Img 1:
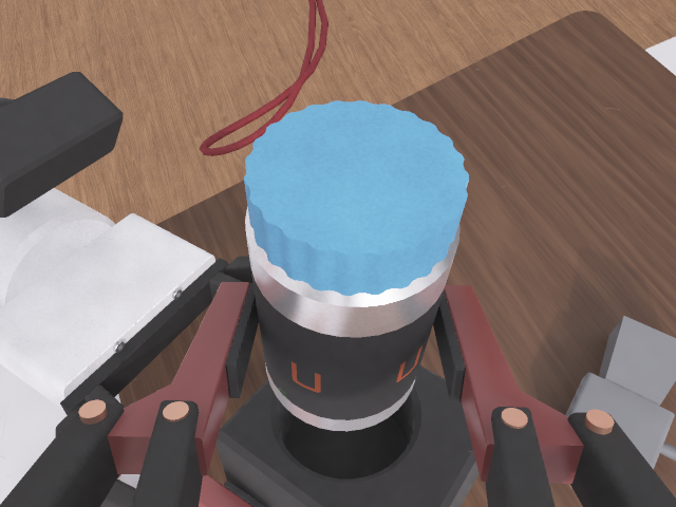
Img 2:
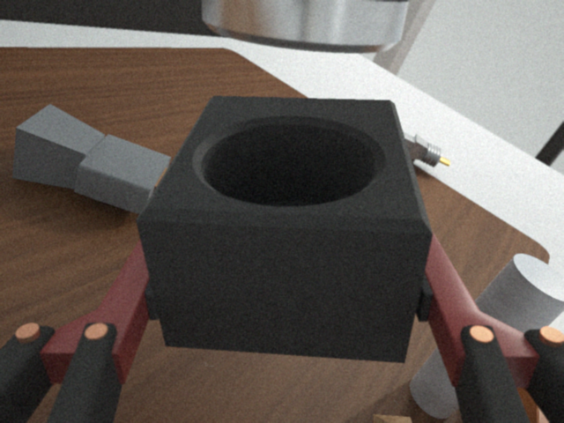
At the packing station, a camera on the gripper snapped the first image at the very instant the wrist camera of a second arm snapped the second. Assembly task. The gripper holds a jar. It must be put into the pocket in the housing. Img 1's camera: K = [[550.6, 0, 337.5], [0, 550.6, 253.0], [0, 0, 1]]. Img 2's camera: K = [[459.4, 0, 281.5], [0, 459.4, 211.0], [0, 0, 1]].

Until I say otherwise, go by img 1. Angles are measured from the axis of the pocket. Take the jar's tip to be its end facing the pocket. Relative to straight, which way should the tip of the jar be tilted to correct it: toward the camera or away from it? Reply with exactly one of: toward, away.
toward

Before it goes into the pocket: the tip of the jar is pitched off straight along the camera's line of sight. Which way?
Away from the lens

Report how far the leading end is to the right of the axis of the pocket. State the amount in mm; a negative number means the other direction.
-1.6

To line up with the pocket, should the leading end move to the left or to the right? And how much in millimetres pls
right, 1.6 mm

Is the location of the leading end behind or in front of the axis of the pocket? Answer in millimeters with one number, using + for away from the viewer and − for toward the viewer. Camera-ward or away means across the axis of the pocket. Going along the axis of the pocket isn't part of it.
-2.4

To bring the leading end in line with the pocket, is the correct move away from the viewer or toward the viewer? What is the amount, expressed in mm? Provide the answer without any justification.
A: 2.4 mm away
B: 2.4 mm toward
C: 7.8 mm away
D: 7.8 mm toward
A

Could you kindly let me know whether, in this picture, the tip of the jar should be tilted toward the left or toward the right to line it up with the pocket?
The tip should be tilted toward the right.

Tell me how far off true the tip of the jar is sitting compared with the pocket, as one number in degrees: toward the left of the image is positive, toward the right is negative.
2.1°
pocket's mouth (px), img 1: (345, 408)
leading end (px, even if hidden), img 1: (341, 360)
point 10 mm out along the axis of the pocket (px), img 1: (346, 391)
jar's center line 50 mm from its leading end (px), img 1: (349, 258)
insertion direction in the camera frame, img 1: [0.00, 0.73, 0.68]
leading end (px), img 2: (300, 35)
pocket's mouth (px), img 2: (288, 153)
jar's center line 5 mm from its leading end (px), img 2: (303, 12)
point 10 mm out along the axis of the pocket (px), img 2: (288, 119)
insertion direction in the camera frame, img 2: [0.01, 0.82, 0.57]
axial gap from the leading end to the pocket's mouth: 30.8 mm
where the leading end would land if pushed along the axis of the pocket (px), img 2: (299, 153)
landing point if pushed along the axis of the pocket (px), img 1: (341, 414)

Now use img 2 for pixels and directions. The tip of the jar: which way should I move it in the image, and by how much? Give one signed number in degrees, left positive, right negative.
-5.9°

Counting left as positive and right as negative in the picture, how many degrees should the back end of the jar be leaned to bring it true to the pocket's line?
5.9°
